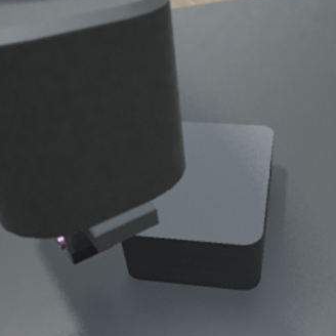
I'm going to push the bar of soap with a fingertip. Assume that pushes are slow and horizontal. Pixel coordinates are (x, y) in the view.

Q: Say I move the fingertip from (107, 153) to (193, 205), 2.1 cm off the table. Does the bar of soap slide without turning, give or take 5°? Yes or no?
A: No
